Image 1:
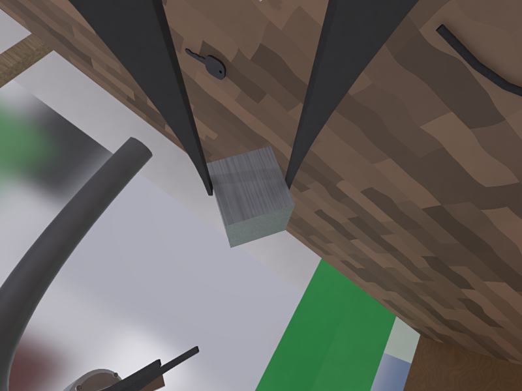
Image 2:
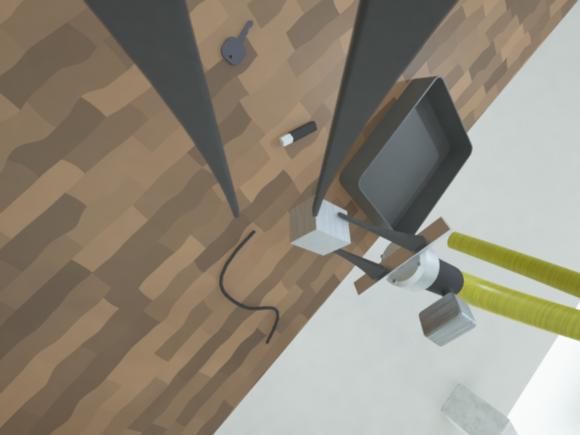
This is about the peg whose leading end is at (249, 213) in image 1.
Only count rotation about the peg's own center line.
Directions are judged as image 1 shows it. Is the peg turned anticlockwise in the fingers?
yes
